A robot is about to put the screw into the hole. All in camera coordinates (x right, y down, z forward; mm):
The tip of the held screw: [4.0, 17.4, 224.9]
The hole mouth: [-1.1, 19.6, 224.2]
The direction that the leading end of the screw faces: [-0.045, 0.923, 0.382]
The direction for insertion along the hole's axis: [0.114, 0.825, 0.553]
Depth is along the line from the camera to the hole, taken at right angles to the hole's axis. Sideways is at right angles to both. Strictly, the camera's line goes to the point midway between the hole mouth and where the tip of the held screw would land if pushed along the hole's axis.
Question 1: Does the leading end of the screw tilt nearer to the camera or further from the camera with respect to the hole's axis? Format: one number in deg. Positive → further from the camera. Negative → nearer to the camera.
-11

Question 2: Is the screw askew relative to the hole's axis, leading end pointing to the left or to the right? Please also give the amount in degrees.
10° left

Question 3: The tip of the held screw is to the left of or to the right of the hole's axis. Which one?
right

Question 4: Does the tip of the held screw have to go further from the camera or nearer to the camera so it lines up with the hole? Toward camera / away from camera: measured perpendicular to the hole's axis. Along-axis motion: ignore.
nearer
